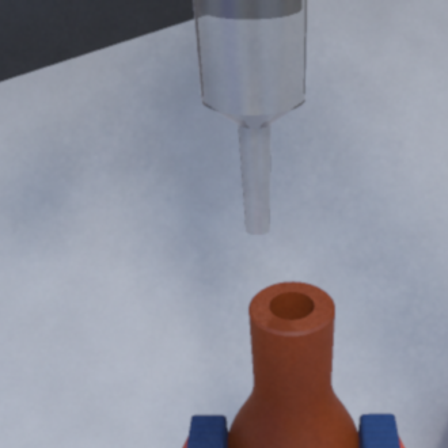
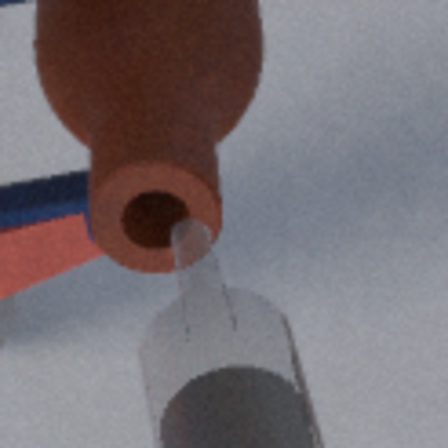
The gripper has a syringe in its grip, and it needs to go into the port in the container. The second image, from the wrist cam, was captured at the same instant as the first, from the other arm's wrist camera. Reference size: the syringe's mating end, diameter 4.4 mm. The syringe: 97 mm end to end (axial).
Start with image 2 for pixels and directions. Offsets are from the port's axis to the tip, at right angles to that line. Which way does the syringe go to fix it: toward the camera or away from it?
Away from the camera, 5.3 mm.
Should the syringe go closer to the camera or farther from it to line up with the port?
Farther
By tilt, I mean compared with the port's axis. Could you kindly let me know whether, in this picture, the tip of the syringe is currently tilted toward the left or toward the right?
The tip is tilted toward the left.
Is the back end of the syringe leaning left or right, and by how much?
Right, 5°
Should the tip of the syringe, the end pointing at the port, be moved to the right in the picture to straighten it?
Yes
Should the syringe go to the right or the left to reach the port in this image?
The left
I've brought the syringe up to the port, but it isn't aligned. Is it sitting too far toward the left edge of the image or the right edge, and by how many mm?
The right edge, 3.2 mm
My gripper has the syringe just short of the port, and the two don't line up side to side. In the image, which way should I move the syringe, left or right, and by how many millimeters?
Left, 3.2 mm
